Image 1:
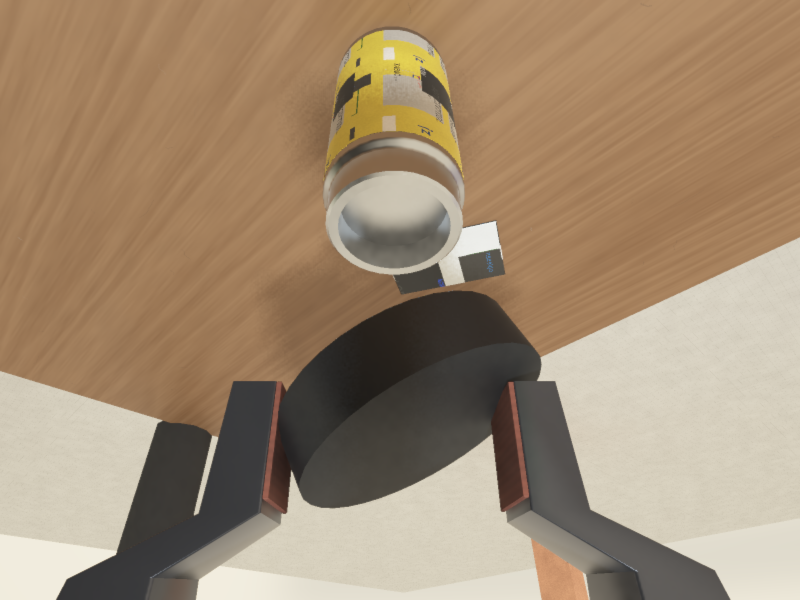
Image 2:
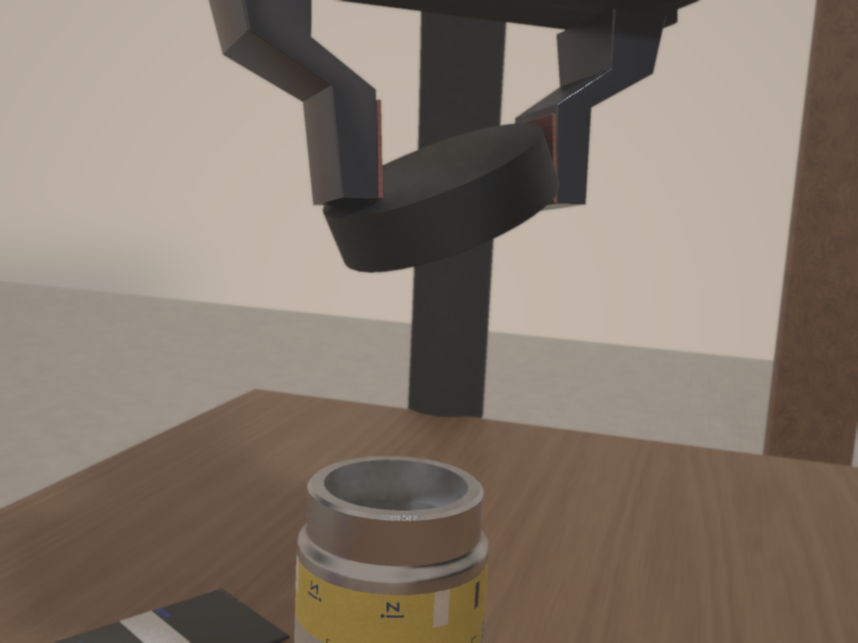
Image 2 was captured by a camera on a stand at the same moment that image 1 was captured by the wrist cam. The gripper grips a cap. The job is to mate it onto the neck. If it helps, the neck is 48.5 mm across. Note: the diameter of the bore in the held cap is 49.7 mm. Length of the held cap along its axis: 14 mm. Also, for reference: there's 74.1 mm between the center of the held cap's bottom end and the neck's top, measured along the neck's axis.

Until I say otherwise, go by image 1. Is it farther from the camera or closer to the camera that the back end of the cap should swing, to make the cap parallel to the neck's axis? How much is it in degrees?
0°
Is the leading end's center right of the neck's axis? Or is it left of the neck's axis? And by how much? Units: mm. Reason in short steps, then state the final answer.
Leading end at [398, 380], neck at [394, 230]
Gap along the axis ≈ 74.1 mm
Pushed straight on, it lands at [395, 174]
Its miss has a component of 1.5 px right
Scale that way ≈ 2.99 px/mm
Offset = 1.5 / 2.99 = 0.5 mm
Final answer: Right, 0.5 mm
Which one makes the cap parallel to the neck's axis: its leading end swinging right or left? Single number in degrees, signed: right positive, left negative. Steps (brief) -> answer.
Leading end at [398, 380]
10 mm back along its center line: [420, 418]
If it were straight, that would be at [399, 423]
The difference has a component of 21.2 px right
At about 4.85 px/mm, that's 21.2 / 4.85 = 4.4 mm
Its back end leans asin(4.4 / 10) = 26° that way, so its leading end points left
Final answer: 26
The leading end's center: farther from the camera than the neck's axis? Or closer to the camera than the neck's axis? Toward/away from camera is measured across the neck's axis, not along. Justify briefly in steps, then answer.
Image 1: leading end at [398, 380], neck at [394, 230]
Image 2: leading end at [450, 220], neck at [396, 483]
Let g be the gap along the axis, d the offset away from image 1's camera, and s the offset to the right in image 1
s ≈ 0.5 mm
In image 1 it looks 32.6 mm out along the axis: 0.67 g + 0.74 d = 32.6
In image 2 it looks 62.3 mm out along the axis: 0.94 g + 0.31 d - 0.15 s = 62.3
Solving: g = 73.9 mm, d = -22.8 mm
Final answer: Closer
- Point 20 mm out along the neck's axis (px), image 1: [395, 271]
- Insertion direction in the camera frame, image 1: [-0.02, -0.77, 0.63]
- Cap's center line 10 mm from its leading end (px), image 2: [435, 182]
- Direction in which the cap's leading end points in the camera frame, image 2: [0.34, 0.87, 0.35]
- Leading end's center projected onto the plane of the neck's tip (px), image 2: [434, 514]
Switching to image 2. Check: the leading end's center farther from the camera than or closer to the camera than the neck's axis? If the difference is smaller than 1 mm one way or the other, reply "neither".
Closer
